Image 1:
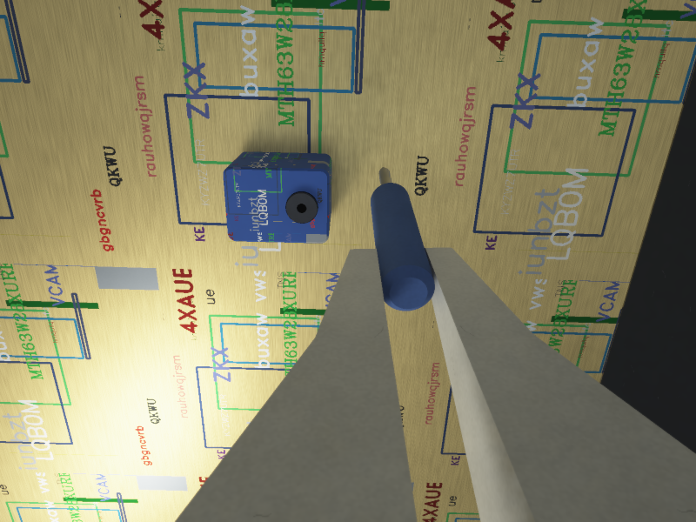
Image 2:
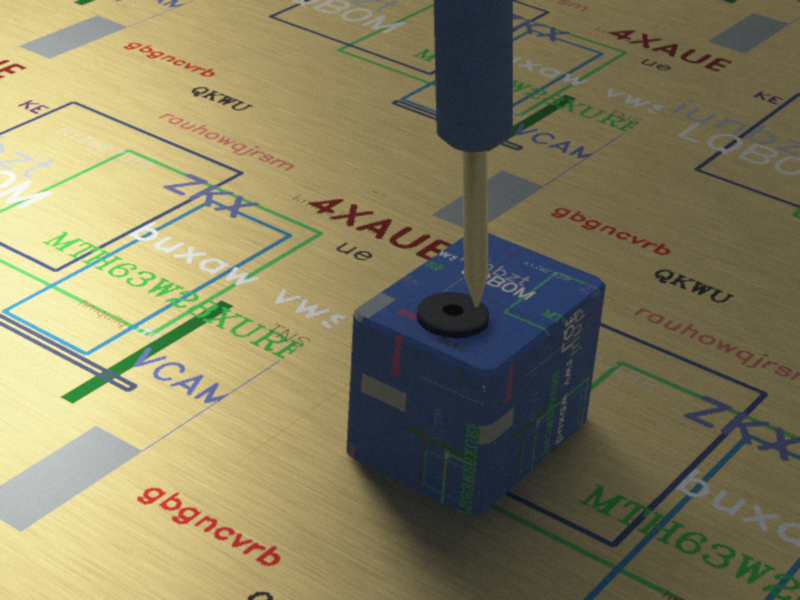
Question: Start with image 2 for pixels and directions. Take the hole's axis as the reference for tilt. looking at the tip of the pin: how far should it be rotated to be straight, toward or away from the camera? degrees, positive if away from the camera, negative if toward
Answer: +3°
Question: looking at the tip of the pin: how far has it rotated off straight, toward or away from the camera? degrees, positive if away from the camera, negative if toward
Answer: -3°
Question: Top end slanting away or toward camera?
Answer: away
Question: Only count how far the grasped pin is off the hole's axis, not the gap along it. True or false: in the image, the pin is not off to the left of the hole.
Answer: True
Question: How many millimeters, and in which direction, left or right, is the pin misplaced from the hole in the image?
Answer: 4.3 mm, right
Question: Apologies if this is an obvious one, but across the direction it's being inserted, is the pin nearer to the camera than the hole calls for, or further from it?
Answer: nearer
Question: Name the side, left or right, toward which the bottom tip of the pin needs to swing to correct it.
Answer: left
